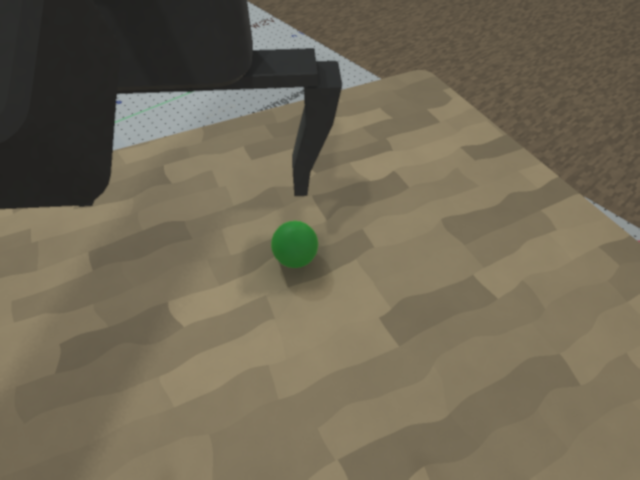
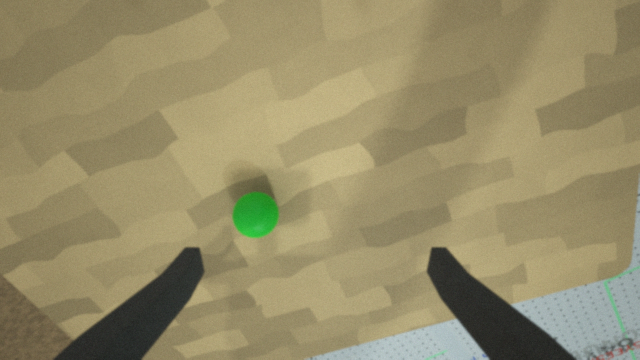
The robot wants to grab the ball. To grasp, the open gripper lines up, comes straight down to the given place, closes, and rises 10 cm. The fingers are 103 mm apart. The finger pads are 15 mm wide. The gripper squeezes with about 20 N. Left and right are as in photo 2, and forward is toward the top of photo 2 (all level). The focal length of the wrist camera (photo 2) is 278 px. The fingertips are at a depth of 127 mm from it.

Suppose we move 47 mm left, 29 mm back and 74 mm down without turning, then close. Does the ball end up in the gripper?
No.

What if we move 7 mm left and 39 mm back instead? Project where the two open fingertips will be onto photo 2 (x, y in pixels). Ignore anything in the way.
[202, 322] and [403, 321]

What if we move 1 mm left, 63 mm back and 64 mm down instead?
[246, 270] and [382, 270]

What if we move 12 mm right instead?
[230, 260] and [455, 259]
